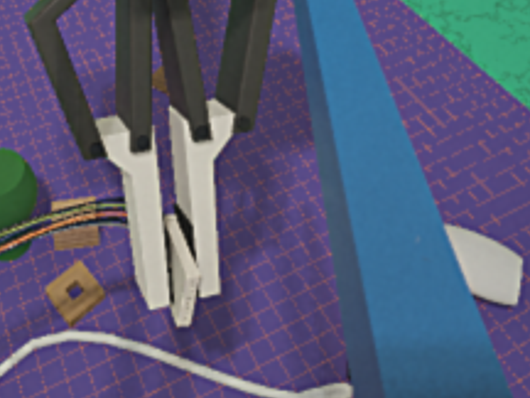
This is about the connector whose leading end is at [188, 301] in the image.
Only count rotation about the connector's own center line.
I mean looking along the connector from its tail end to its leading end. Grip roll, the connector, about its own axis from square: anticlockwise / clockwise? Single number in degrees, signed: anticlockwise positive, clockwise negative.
10

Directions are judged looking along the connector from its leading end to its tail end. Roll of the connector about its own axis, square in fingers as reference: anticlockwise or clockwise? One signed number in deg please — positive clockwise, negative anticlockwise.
10

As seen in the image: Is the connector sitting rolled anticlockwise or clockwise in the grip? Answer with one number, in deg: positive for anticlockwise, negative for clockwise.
-10
